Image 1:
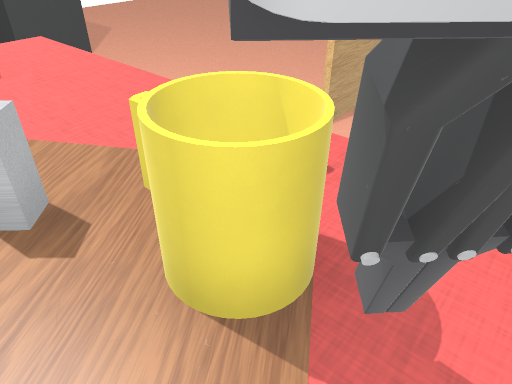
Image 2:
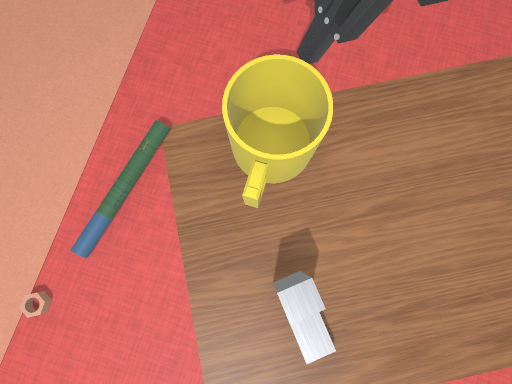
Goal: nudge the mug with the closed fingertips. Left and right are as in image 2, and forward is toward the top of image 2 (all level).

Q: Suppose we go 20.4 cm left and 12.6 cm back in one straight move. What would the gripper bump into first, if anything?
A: The mug
